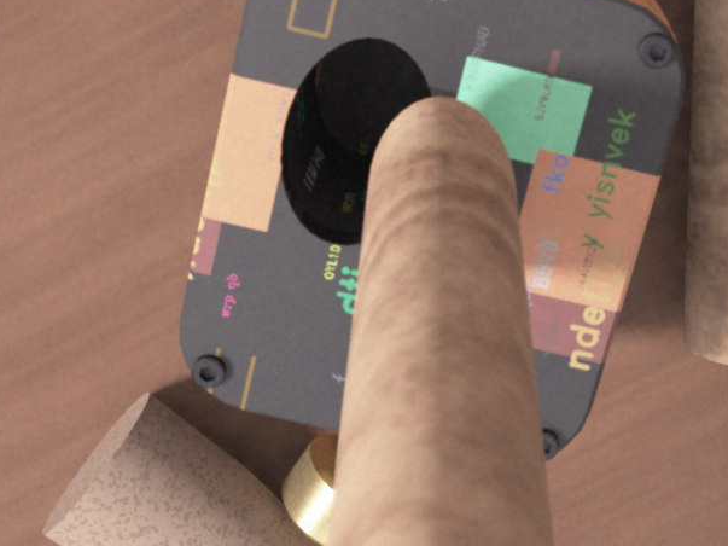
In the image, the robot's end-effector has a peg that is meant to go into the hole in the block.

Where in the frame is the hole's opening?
[357, 143]

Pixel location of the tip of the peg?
[442, 198]

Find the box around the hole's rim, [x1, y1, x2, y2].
[280, 37, 435, 245]

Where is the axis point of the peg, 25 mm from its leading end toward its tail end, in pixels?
[442, 296]

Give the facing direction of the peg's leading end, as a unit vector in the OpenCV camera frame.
[-0.06, -0.36, 0.93]

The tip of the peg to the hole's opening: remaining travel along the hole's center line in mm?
10 mm

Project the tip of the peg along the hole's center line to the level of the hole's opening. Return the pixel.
[445, 172]

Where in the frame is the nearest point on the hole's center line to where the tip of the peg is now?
[349, 168]

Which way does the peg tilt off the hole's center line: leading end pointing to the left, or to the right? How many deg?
3.1 degrees left

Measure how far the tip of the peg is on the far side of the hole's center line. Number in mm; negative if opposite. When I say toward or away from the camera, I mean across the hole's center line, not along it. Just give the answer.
2

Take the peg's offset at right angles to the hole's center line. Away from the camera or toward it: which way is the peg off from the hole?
away

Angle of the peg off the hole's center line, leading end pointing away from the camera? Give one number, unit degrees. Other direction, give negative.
-4.6

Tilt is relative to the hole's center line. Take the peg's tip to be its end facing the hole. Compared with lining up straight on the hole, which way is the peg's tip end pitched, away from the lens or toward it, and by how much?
Toward the lens, 4.6°

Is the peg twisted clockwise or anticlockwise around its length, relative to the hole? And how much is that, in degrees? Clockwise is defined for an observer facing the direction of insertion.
14.9 degrees anticlockwise
